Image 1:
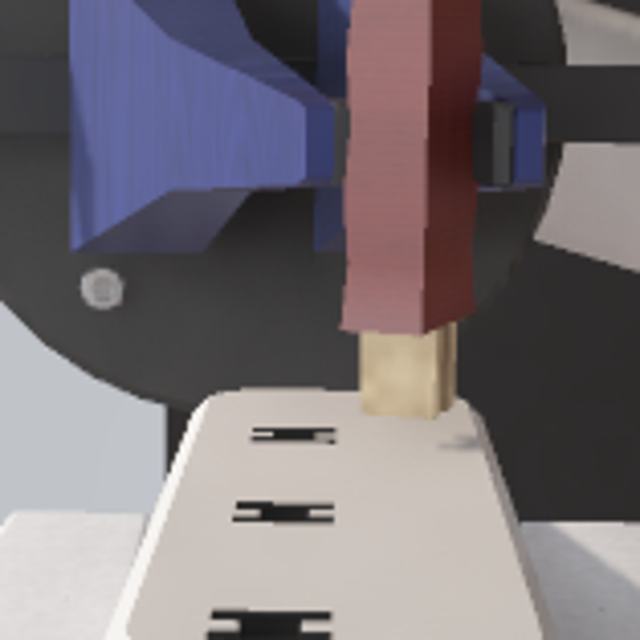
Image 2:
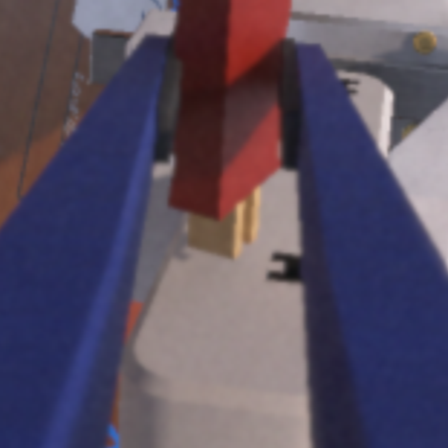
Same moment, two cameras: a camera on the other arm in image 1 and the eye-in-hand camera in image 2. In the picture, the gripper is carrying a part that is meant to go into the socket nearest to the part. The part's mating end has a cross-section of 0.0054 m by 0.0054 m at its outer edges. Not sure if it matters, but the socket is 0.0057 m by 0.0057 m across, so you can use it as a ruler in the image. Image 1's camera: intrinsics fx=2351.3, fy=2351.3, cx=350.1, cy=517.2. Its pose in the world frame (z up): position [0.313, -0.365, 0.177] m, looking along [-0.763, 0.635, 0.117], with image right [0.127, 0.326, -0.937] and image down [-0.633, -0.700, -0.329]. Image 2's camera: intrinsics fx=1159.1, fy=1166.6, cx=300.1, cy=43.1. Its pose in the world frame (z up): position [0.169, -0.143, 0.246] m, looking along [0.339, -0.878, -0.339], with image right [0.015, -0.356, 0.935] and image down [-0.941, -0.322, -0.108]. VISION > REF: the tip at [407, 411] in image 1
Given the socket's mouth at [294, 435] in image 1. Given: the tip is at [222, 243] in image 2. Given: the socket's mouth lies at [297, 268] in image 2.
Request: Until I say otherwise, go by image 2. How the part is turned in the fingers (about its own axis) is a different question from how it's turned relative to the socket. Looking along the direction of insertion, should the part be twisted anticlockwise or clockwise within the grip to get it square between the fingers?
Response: anticlockwise
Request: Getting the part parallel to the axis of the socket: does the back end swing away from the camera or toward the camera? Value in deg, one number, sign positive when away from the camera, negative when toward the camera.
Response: -0.3
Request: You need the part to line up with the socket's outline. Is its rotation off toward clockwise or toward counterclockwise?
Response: It's off toward clockwise.
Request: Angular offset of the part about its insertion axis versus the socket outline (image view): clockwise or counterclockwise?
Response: clockwise
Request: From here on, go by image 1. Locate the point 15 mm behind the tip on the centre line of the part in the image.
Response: [413, 198]
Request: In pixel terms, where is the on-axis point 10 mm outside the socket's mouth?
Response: [296, 294]
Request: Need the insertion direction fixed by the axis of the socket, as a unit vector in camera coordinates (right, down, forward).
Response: [-0.02, 0.98, 0.20]
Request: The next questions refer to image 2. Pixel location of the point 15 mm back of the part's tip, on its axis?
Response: [230, 108]
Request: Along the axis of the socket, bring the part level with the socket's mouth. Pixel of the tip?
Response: [221, 259]
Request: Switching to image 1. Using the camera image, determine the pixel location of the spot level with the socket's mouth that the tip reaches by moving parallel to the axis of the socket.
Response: [406, 437]
